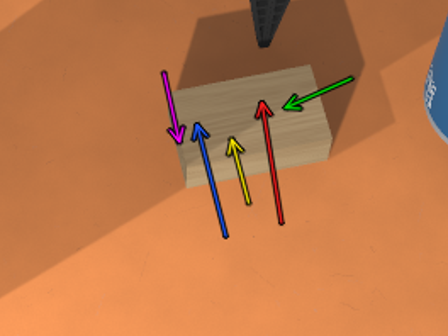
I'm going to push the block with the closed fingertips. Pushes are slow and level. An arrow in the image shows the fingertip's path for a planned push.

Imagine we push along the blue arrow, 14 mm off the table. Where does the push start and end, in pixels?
From (225, 236) to (197, 124)

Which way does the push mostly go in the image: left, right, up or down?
up

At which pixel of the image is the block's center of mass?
(248, 126)

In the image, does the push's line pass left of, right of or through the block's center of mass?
Left of it

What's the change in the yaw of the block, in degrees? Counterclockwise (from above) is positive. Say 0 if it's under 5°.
-33
